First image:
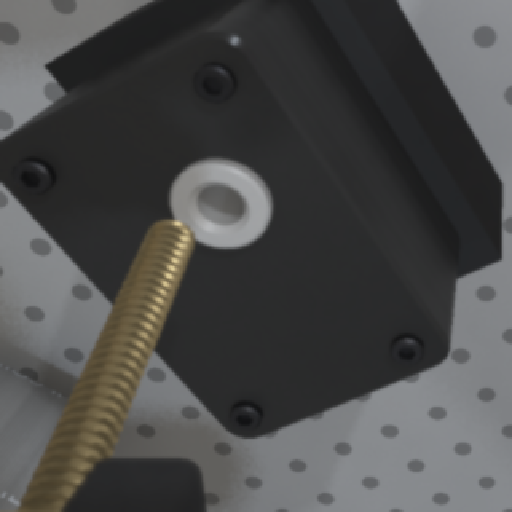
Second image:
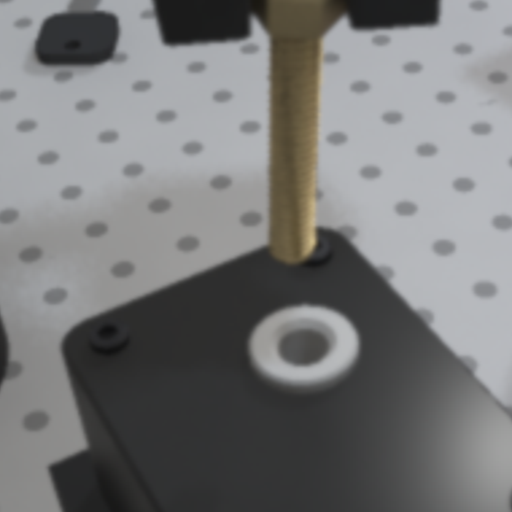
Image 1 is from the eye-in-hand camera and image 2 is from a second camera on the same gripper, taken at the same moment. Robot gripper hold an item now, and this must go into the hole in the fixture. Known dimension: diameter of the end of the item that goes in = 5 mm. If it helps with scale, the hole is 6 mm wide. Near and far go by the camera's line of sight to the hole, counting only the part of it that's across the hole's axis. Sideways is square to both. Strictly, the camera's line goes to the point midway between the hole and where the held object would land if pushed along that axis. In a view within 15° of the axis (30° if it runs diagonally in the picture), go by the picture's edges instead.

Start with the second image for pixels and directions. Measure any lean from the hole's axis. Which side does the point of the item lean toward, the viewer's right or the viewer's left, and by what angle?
The viewer's left, 4°
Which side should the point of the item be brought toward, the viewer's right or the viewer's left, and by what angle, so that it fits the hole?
The viewer's right, 4°
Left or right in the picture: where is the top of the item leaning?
Right
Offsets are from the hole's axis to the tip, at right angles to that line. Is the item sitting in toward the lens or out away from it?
out
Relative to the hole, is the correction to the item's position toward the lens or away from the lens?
Toward the lens
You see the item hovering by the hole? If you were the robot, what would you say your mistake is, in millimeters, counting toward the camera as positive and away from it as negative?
-3 mm
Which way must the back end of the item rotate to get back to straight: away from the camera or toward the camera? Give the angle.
Away from the camera, 9°
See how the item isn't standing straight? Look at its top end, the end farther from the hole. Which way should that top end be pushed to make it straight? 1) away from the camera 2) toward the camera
1
